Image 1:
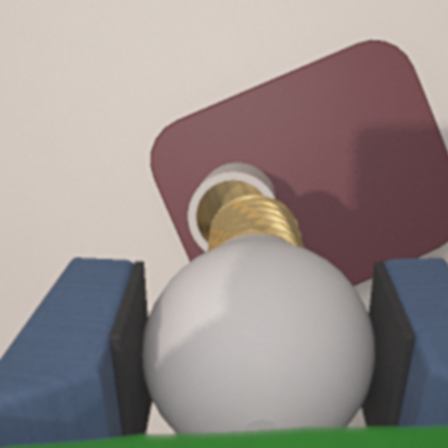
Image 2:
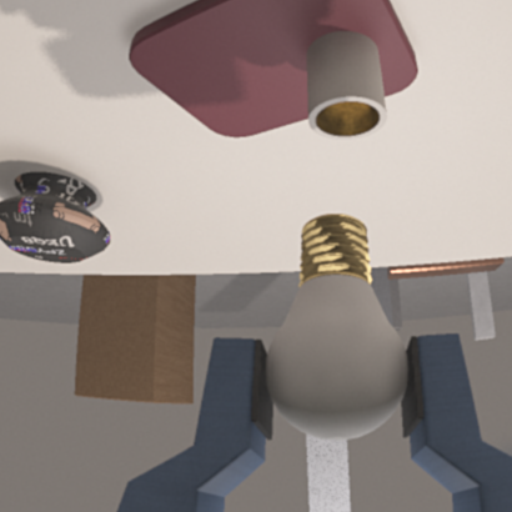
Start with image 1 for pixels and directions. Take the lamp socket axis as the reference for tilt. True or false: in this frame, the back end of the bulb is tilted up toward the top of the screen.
False

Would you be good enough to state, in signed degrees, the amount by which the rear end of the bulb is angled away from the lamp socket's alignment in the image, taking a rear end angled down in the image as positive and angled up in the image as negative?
+14°

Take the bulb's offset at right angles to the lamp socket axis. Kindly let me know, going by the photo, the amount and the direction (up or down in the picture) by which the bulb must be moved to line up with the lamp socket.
Down, 2.6 mm

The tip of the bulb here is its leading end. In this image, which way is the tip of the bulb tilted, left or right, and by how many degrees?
Left, 2 degrees

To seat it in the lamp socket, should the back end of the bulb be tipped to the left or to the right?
left

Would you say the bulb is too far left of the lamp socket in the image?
No
